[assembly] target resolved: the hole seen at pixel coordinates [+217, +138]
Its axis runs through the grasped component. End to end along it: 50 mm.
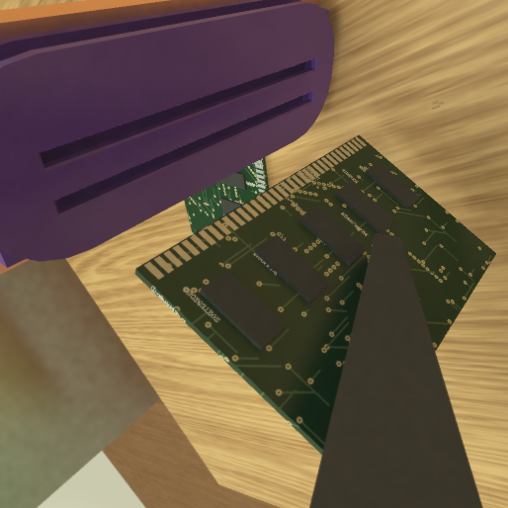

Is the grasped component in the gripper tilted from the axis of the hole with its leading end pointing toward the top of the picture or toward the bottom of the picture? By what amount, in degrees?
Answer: Up, 15°

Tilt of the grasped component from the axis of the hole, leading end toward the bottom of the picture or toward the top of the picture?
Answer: Up

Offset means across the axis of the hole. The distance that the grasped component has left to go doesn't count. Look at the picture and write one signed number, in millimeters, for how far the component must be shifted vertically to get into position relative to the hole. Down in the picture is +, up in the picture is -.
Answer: -4 mm

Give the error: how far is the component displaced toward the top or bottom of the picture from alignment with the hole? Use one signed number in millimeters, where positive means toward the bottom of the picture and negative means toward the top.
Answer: +4 mm

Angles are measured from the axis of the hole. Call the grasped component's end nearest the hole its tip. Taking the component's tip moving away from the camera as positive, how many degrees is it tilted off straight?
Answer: -12°

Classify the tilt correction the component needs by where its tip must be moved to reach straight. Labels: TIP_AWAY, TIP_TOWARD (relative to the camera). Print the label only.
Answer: TIP_AWAY

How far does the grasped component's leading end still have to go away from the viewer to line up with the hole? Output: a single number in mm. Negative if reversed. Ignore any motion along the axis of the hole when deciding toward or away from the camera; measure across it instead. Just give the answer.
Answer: -5

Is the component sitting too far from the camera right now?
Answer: Yes
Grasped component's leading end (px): (273, 187)
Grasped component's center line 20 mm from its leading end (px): (339, 246)
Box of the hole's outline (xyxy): [58, 92, 312, 213]
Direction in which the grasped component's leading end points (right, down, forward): [-0.74, -0.66, 0.10]
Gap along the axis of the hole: 15 mm
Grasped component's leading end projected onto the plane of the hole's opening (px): (222, 161)
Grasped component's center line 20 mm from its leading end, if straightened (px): (347, 224)
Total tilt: 20°
